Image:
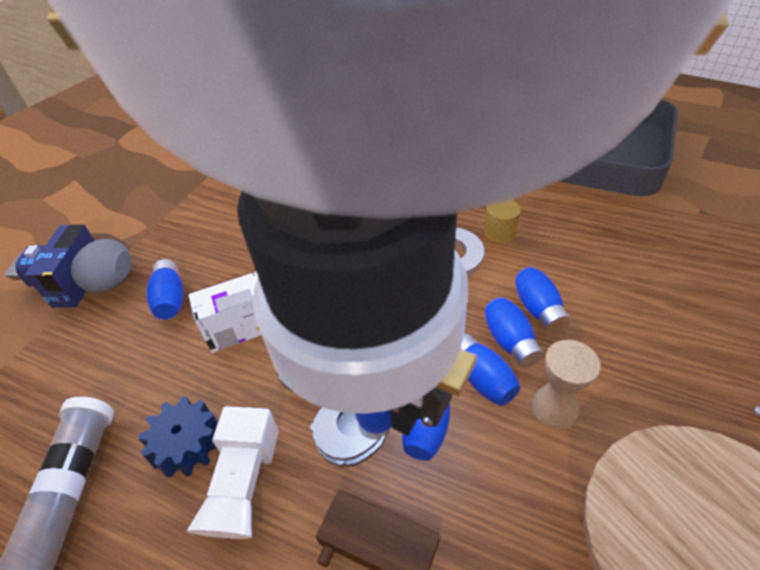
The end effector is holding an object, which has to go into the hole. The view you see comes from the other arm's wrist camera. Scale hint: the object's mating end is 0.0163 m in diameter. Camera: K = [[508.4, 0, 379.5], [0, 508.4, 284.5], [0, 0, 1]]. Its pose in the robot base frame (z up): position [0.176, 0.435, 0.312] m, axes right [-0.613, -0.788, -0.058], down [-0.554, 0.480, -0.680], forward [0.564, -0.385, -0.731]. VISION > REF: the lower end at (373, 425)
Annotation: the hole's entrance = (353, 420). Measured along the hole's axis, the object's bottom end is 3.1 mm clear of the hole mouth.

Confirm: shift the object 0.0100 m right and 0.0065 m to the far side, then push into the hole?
No. That move goes the wrong way. Tilt the object's tail end 8° left and 6° to the far side, pivoting on its lower end. Move the object 0.0100 m left and 0.0065 m to the far side. Then guide it straight in.
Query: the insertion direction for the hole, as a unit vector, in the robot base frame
[0.00, 0.00, -1.00]
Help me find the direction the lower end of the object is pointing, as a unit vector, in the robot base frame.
[0.16, 0.07, -0.98]
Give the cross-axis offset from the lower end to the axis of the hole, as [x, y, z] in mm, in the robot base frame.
[10.4, 5.8, 0.0]
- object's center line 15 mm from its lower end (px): (375, 413)
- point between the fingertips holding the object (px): (376, 406)
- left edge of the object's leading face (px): (358, 427)
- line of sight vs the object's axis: 23°
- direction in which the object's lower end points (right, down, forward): [-0.10, 0.62, 0.78]
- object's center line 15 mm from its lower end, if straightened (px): (371, 411)
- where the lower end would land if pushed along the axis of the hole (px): (373, 428)
